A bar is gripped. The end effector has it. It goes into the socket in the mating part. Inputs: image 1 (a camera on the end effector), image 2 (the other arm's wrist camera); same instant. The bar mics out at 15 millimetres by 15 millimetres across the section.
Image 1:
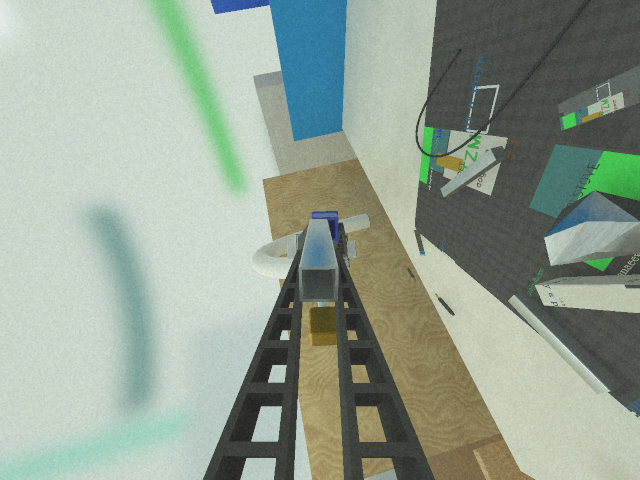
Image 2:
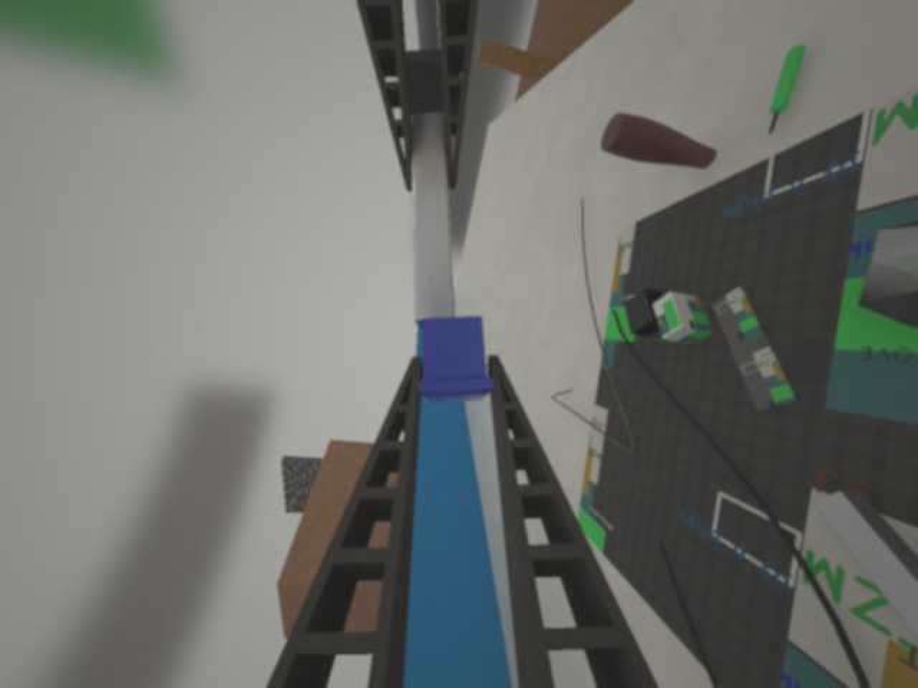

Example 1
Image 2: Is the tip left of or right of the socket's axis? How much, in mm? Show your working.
Tip at [436, 325], socket at [451, 326]
Gap along the axis ≈ 1.3 mm
Pushed straight in, it lands at [436, 328]
Its miss has a component of 15.5 px left
Scale that way ≈ 2.61 px/mm
Offset = 15.5 / 2.61 = 5.9 mm
Final answer: left, 5.9 mm

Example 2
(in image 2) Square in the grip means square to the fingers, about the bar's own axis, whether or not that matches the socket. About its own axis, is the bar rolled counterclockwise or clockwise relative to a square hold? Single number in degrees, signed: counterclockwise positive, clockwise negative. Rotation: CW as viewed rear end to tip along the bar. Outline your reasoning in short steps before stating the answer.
Across its tip, its midline runs from [417, 326] to [455, 324]
Square in the fingers, that would run from [417, 326] to [455, 324]
So it's rolled about 0°
Final answer: 0

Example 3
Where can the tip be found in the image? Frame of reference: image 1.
[318, 228]

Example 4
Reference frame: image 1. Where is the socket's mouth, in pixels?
[325, 229]

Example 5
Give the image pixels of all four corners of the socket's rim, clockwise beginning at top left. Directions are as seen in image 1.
[316, 220], [335, 220], [335, 238], [316, 239]

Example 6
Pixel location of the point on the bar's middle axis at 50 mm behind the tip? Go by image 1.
[318, 246]

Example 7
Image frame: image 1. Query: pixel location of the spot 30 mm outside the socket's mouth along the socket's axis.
[327, 239]

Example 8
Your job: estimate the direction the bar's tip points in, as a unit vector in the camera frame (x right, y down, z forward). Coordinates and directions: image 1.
[0.00, -0.28, 0.96]

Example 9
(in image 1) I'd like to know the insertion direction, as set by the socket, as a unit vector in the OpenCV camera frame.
[0.00, -0.28, 0.96]

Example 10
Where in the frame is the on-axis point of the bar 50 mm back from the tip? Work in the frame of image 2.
[432, 215]

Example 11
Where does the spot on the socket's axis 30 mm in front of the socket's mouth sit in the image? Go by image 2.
[448, 256]

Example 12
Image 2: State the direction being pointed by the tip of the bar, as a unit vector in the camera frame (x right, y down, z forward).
[0.05, 0.96, -0.26]

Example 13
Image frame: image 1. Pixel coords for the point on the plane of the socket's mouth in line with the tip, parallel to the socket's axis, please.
[318, 227]

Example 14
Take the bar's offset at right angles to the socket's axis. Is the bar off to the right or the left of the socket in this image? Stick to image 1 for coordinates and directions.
The left

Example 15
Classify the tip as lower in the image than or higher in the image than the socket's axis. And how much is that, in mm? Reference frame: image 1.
higher, 1.8 mm
